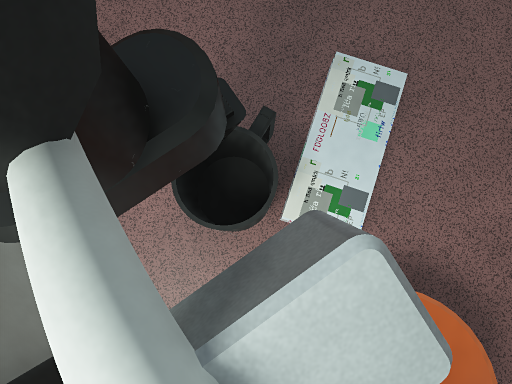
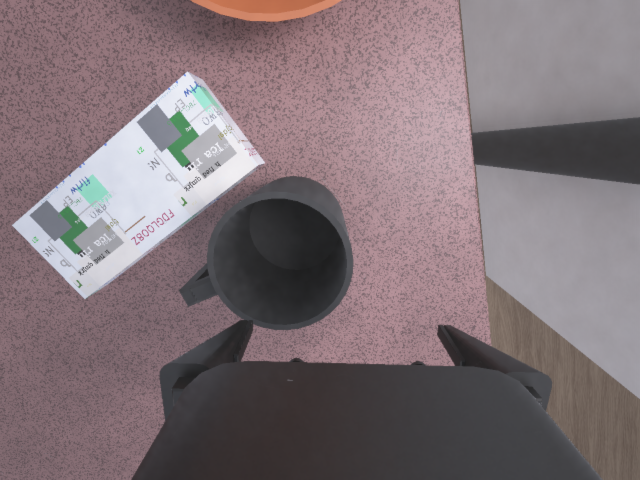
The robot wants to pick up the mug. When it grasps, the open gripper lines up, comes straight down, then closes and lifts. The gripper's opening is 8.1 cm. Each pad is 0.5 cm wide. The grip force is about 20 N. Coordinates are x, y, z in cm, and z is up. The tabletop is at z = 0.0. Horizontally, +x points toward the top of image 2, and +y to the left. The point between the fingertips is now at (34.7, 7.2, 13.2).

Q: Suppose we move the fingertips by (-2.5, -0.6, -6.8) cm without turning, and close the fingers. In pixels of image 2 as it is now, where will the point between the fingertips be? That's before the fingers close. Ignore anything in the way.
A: (347, 306)

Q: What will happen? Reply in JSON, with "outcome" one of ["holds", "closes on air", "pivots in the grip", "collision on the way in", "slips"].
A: {"outcome": "collision on the way in"}

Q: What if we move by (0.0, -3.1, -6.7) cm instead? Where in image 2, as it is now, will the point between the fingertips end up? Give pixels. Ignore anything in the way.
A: (387, 272)

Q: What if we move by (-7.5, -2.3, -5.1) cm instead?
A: (373, 390)

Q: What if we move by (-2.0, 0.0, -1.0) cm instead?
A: (342, 352)

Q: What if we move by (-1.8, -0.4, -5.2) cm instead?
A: (345, 309)

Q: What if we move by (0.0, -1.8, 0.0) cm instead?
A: (386, 327)

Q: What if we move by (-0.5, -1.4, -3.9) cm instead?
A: (365, 299)

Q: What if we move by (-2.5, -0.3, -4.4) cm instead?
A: (344, 325)

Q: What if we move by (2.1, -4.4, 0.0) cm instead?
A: (449, 284)
